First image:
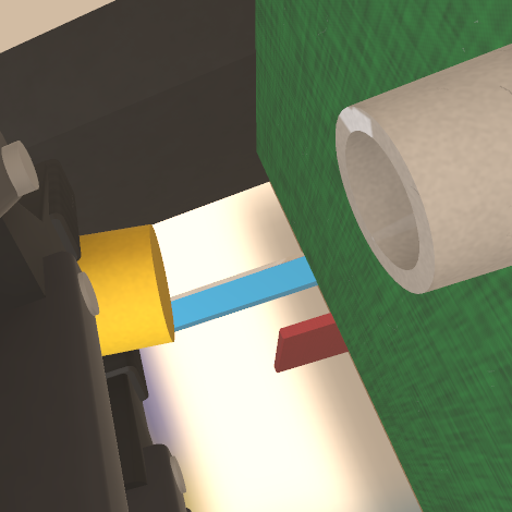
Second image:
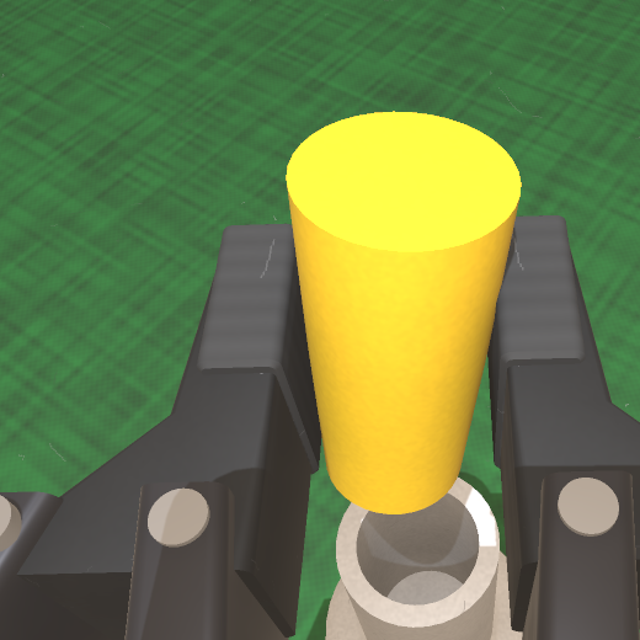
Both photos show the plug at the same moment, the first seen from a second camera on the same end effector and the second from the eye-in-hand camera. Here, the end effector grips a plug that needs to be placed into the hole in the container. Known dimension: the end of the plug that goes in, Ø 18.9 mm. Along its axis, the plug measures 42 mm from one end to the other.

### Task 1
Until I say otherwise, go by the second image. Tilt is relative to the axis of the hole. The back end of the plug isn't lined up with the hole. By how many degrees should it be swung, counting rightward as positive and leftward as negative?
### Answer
-7°
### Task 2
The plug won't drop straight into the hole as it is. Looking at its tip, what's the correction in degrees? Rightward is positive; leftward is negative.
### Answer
+7°
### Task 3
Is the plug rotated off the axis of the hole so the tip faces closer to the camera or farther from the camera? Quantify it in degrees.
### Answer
Closer, 7°
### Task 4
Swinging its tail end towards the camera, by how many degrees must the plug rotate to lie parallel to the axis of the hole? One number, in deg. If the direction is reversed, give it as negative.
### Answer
7
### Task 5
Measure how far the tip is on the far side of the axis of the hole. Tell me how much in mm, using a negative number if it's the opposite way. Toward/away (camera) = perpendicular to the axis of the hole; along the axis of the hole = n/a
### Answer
0.6
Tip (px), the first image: x=162, y=282
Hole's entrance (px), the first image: x=379, y=200
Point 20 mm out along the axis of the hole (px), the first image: x=229, y=253
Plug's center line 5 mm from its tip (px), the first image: x=128, y=288
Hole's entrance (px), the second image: x=417, y=542
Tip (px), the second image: x=394, y=454
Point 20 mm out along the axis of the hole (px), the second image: x=409, y=489
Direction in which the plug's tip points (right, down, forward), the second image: [-0.07, 0.67, 0.74]
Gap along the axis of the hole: 29.9 mm
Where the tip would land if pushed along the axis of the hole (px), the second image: x=409, y=540
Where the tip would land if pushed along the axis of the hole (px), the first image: x=378, y=207
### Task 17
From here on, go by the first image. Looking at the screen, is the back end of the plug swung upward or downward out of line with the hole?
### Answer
upward
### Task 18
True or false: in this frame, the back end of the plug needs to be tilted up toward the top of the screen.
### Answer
False
